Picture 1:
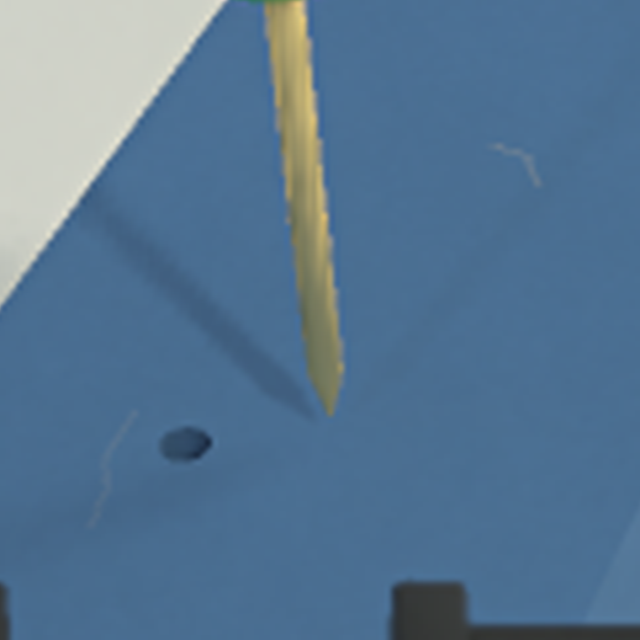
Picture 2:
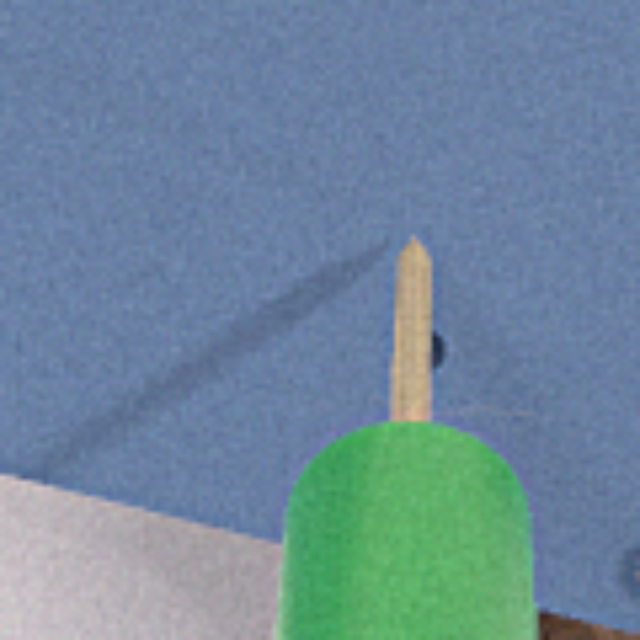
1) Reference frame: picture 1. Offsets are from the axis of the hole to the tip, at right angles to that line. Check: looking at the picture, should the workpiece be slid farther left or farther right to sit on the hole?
Farther left
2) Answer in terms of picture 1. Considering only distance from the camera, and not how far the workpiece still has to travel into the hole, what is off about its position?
It is too close to the camera
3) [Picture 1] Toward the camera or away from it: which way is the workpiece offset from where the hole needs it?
Toward
